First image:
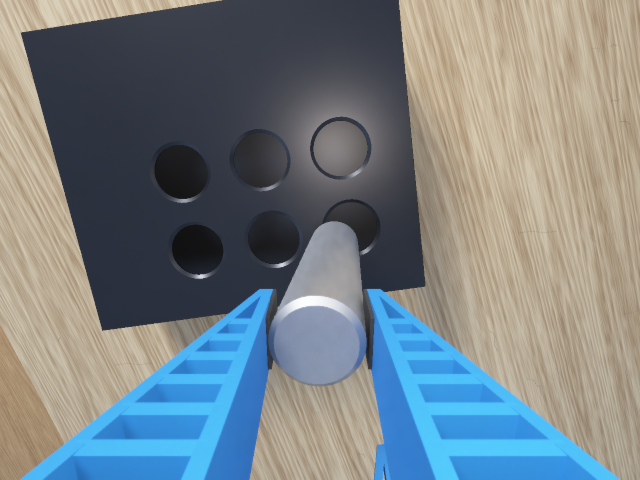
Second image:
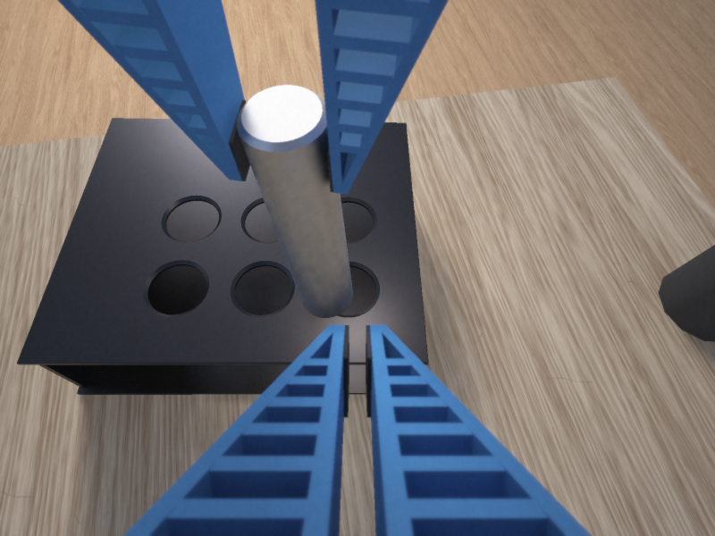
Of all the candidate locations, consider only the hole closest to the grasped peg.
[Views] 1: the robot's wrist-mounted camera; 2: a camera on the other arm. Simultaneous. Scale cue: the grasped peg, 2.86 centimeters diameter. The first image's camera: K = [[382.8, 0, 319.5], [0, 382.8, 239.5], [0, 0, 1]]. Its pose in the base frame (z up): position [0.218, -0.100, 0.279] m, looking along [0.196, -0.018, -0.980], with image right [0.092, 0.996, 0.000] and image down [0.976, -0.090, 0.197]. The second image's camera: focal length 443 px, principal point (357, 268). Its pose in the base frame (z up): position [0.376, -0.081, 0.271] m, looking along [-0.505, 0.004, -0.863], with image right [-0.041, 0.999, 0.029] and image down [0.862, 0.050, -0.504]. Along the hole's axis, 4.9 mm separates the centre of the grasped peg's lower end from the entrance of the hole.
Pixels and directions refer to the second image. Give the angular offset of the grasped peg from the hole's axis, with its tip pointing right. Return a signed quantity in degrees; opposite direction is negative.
5
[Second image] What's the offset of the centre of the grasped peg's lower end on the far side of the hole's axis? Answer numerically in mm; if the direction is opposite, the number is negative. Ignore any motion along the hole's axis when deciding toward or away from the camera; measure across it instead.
-6.7
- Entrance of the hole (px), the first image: (351, 228)
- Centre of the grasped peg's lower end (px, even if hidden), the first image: (334, 244)
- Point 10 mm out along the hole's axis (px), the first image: (352, 231)
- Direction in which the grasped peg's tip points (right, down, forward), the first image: [0.08, -0.22, 0.97]
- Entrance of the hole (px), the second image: (348, 288)
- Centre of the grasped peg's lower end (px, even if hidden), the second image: (327, 295)
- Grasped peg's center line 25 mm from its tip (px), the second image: (321, 273)
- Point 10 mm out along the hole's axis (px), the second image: (348, 279)
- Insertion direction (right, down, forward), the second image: [-0.03, 0.50, 0.86]
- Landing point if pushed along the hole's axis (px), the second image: (327, 299)
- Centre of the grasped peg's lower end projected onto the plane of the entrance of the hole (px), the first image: (334, 242)
